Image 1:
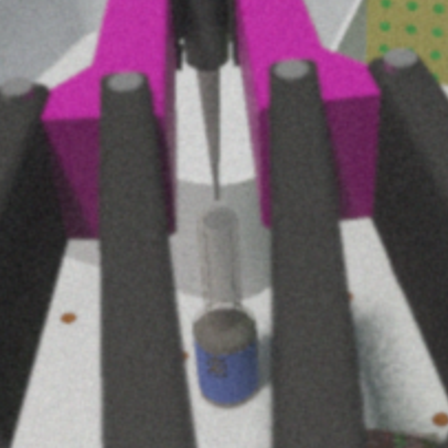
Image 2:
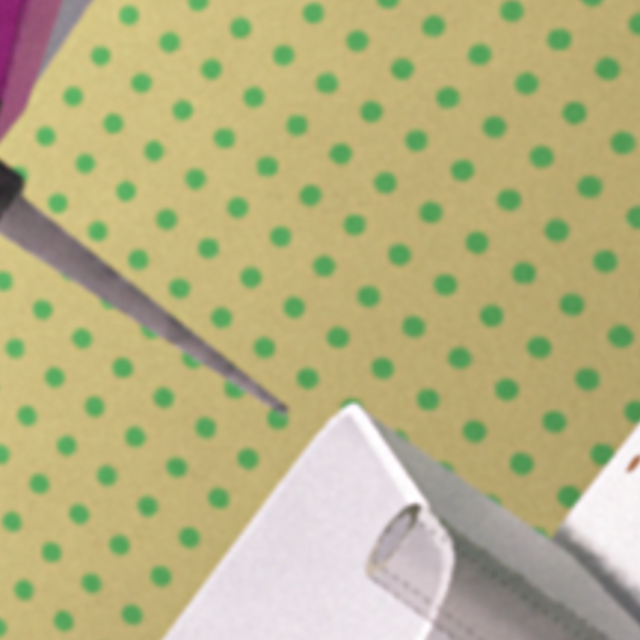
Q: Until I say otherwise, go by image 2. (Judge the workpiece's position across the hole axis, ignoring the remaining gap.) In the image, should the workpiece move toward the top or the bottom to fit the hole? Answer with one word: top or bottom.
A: bottom
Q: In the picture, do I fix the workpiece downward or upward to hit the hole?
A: Fix it downward in the picture.
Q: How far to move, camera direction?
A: 13.4 mm away from the camera.
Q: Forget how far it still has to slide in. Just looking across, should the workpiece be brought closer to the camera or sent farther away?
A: farther away
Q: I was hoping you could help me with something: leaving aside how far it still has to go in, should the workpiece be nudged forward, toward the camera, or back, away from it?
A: back
